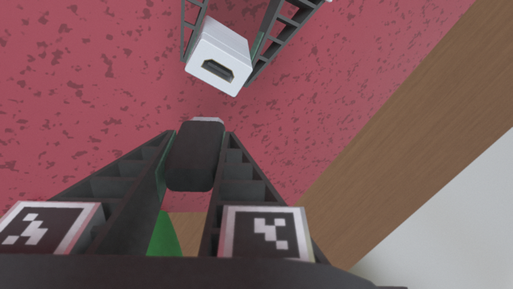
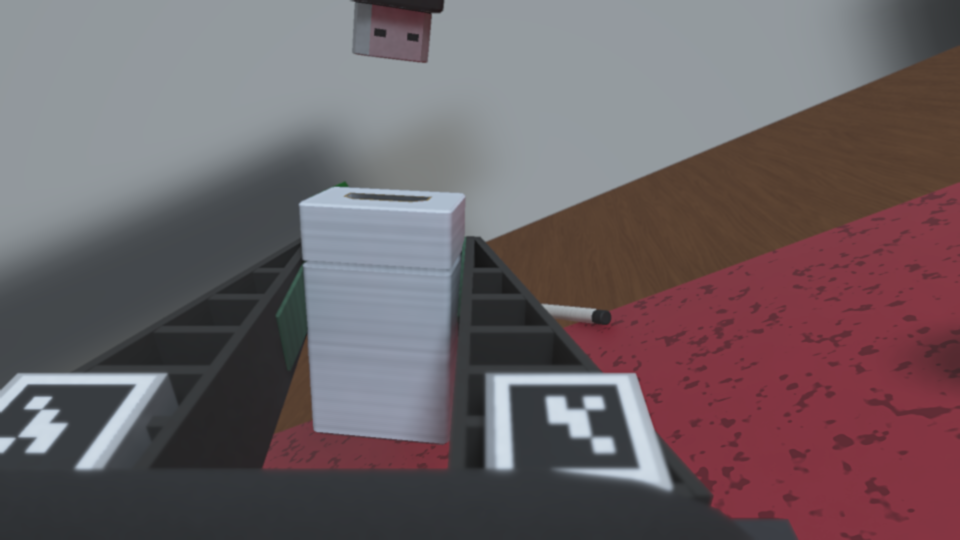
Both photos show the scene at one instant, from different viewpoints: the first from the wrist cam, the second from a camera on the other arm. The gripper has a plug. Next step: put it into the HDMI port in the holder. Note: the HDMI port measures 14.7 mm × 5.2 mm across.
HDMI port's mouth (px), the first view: (218, 69)
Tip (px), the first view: (206, 121)
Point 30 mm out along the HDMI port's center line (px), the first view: (217, 99)
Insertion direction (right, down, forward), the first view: [-0.08, -0.56, 0.83]
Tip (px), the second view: (391, 58)
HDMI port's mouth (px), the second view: (386, 197)
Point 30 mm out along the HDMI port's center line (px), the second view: (382, 16)
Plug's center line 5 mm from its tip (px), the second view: (393, 30)
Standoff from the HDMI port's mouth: 23.8 mm
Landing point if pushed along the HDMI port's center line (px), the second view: (393, 184)
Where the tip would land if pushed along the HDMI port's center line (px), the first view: (209, 96)
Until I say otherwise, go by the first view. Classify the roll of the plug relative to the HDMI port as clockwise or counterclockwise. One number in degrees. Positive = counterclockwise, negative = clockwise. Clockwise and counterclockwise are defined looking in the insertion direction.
31
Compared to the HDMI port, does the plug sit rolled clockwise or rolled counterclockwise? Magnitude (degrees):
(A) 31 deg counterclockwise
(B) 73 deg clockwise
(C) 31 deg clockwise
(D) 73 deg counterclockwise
A
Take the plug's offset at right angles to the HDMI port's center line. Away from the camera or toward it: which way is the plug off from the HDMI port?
away
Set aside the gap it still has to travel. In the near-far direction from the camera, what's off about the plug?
It's too far from the camera.
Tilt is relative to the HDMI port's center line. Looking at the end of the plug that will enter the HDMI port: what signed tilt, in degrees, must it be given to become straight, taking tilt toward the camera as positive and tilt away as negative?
4°
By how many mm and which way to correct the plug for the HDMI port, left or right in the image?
3.6 mm right
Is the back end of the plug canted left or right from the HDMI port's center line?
Left
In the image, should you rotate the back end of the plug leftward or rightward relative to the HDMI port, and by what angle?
Rightward, 5°
